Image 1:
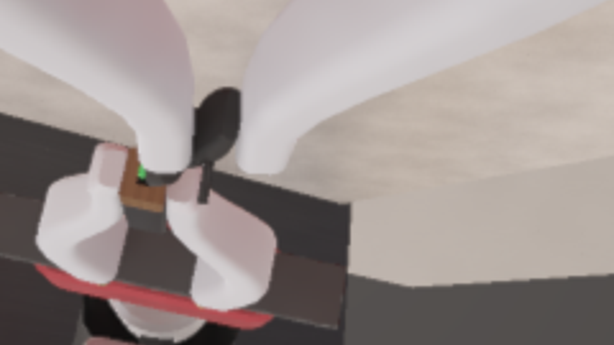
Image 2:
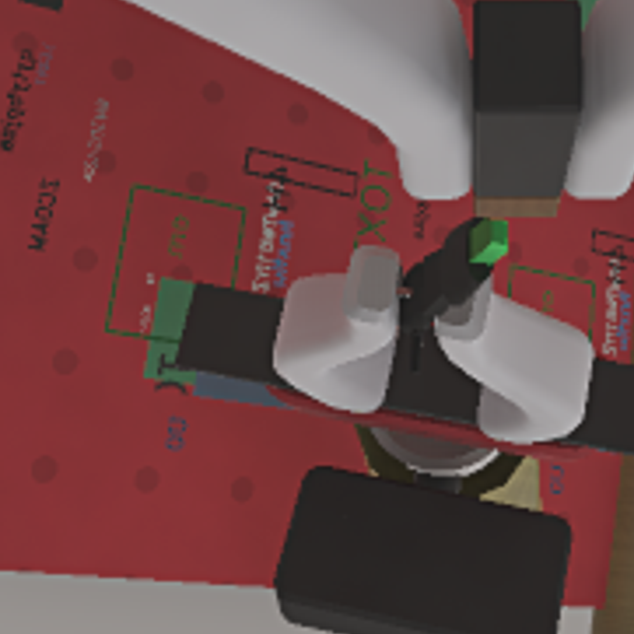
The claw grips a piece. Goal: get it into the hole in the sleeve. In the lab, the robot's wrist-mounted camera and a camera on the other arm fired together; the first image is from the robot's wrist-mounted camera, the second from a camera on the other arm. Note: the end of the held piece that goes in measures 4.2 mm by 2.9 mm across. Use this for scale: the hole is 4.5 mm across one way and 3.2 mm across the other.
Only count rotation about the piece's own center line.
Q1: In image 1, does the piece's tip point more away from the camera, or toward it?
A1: away
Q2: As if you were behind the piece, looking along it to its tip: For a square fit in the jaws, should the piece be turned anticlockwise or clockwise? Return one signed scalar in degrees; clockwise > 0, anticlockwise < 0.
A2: -9
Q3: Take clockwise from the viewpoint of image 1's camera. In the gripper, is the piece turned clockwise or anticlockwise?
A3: clockwise
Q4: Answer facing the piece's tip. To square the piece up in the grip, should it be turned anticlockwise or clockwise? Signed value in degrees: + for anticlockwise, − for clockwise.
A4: -9
